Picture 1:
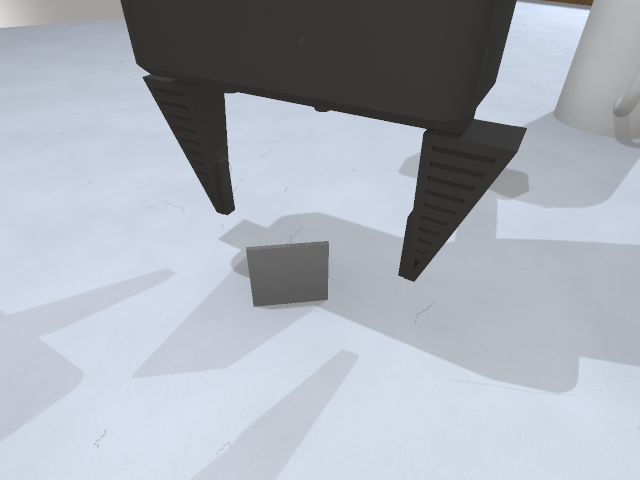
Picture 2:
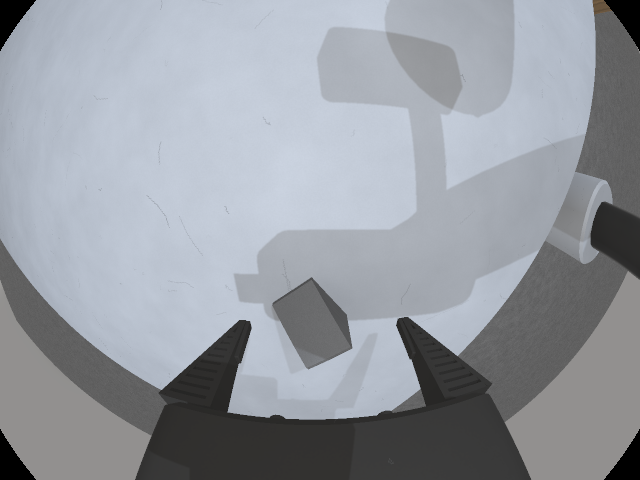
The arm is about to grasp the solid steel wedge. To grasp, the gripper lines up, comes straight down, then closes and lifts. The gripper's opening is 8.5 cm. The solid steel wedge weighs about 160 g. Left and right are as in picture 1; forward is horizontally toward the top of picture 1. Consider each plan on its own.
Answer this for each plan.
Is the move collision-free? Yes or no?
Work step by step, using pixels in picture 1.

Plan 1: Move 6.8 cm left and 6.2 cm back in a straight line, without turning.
Path of the gripper's tip: (307, 239) to (85, 357)
Height above the table: 2.1 cm to 2.1 cm
Nothing is in the way.
Answer: Yes

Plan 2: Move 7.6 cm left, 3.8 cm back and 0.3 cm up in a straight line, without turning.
Path of the gripper's tip: (307, 239) to (91, 296)
Height above the table: 2.1 cm to 2.4 cm
Nothing is in the way.
Answer: Yes
